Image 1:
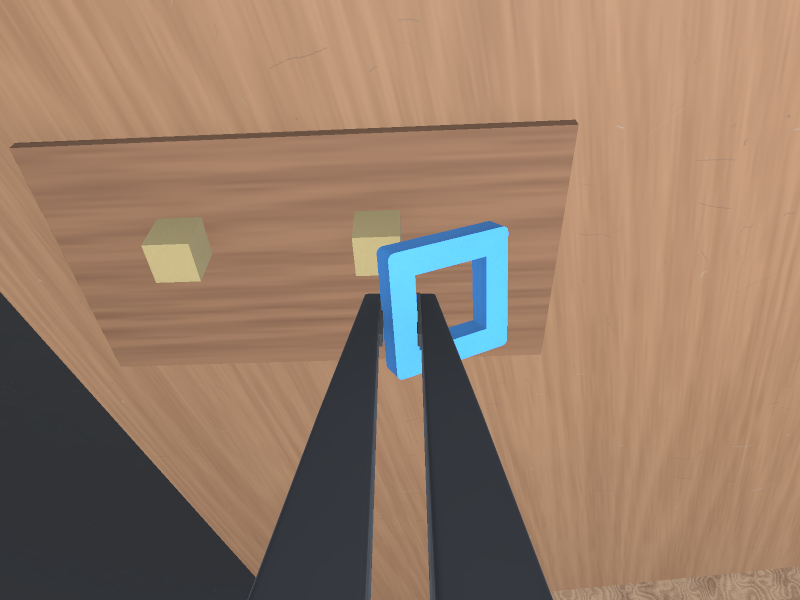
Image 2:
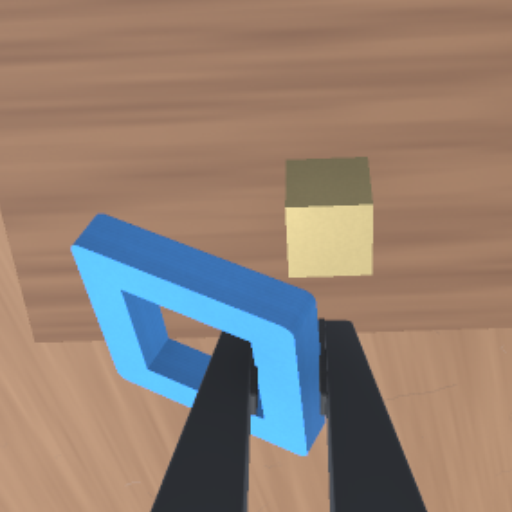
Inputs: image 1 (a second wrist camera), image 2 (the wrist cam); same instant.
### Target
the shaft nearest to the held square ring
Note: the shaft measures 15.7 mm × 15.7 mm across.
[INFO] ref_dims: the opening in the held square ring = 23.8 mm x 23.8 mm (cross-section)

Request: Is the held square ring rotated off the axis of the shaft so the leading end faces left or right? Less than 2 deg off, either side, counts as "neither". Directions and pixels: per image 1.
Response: Left

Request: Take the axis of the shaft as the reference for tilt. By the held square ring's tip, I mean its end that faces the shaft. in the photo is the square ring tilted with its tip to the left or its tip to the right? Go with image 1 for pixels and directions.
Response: left

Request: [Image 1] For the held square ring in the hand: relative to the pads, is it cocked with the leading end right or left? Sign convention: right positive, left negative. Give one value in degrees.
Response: -27.7

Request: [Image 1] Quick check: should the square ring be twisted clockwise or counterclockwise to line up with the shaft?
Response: counterclockwise

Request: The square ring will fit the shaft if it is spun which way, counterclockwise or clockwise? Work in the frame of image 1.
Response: counterclockwise

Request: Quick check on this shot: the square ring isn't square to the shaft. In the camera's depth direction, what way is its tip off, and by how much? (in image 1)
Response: Away from the camera, 16.9°

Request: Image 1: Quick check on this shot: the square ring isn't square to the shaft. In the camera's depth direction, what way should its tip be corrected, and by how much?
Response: Toward the camera, 16.9°

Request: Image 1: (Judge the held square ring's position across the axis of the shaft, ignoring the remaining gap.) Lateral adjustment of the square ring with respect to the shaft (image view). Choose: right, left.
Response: Left

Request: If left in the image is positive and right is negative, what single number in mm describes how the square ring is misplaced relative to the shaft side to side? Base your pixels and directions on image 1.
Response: -20 mm
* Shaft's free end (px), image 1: (377, 256)
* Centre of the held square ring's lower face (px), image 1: (439, 295)
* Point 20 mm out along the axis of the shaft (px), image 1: (375, 295)
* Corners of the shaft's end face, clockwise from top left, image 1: (351, 238), (399, 236), (401, 274), (356, 276)
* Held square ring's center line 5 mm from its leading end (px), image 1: (448, 300)
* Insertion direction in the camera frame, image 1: [0.00, -0.65, 0.76]
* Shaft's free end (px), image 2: (329, 242)
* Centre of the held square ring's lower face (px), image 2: (217, 323)
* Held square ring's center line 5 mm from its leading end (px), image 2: (202, 345)
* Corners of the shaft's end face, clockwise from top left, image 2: (285, 207), (373, 204), (372, 274), (288, 277)
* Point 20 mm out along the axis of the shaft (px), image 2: (333, 310)
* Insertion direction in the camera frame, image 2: [0.00, -0.65, 0.76]
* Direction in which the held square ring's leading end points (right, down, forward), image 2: [0.47, -0.75, 0.47]
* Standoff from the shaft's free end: 22 mm
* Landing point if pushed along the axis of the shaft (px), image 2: (223, 248)
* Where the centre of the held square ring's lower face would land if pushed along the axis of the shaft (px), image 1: (436, 253)

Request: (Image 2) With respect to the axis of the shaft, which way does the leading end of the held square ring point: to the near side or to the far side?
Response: Near side

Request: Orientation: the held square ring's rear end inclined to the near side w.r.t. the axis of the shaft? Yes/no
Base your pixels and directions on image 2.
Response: No
